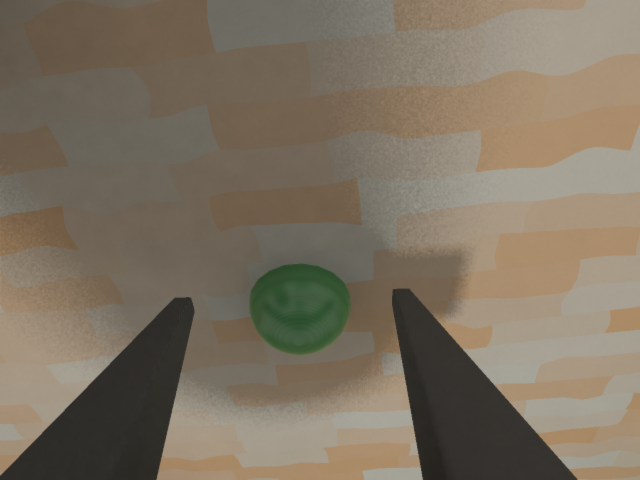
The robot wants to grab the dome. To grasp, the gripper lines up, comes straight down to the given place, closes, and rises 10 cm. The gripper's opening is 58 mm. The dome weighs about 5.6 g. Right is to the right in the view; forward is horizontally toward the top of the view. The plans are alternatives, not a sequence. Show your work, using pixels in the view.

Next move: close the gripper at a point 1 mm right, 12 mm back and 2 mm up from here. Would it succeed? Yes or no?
Open fingertips: [202, 336] and [394, 329]
Their height above the table: 13 mm
Way in: clear.
The fingers overlap it by 4 mm from their tips.
They meet a corner or a slope.
That's too steep for friction to hold.
Answer: No

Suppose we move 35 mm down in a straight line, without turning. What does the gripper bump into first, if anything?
Path of the gripper's tip: [292, 299] to [295, 231]
Height above the table: 11 mm to -24 mm
After 12 mm, a finger hits the table at [387, 264].
Answer: The table
